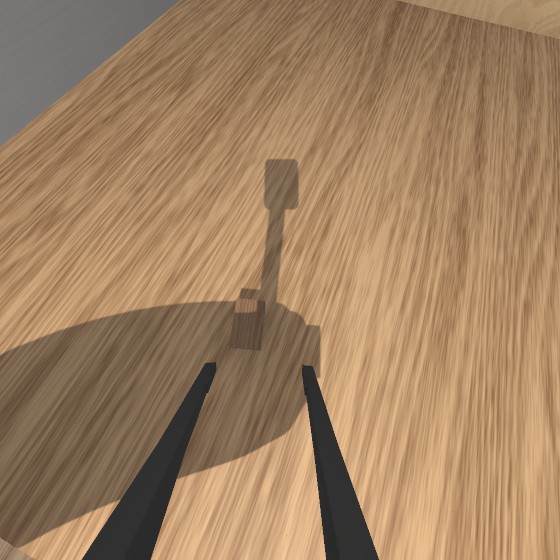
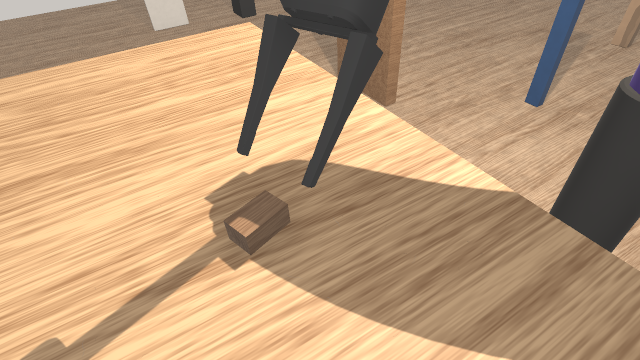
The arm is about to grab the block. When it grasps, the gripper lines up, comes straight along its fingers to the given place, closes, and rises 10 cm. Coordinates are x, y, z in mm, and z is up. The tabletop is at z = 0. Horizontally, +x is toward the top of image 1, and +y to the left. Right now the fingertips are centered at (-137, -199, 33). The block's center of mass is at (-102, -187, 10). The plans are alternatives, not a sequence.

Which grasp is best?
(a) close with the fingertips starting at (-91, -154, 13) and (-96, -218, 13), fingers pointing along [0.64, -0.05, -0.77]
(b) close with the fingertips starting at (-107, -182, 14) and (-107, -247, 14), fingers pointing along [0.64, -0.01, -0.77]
(a)

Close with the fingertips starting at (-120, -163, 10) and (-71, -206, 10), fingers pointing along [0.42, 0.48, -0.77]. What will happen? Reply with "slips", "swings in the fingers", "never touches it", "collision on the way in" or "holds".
holds

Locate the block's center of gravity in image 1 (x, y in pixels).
(248, 324)
